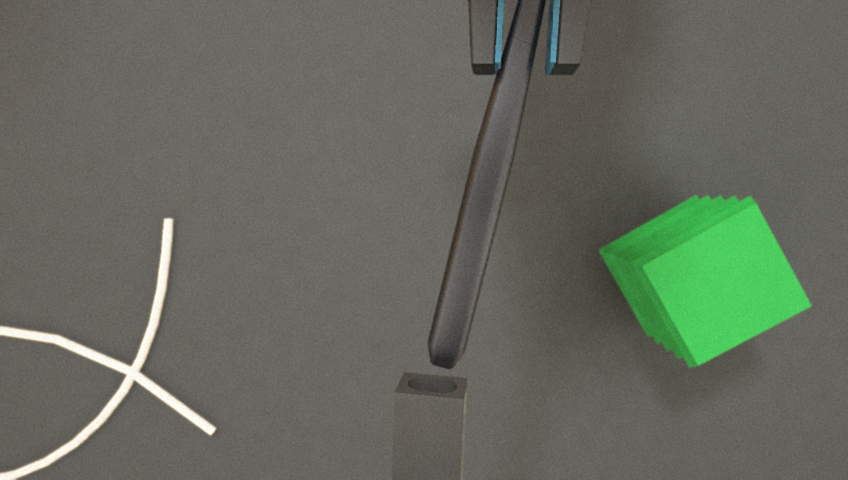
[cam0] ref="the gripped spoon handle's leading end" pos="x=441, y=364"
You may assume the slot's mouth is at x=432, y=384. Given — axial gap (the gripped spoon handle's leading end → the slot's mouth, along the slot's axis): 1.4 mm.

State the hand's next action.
Tilt the gripped spoon handle's rear end 11° left, pivoting on its leading end. Move the gripped spoon handle 2 mm left and 7 mm closer to the camera. Then push it straight in.
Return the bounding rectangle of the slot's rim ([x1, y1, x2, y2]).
[407, 377, 457, 392]
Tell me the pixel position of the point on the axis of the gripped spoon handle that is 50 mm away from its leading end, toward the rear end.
x=497, y=138
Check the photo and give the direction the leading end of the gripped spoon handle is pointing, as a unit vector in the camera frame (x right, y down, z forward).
[-0.23, 0.96, 0.14]
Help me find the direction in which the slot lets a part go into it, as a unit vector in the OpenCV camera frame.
[-0.04, 0.99, 0.13]
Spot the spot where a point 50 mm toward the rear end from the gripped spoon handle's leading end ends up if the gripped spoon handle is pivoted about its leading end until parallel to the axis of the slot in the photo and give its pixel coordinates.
x=451, y=132
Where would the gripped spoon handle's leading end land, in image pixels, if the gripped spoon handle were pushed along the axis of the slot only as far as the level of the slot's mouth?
x=441, y=371
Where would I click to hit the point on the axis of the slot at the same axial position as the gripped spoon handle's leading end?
x=432, y=378
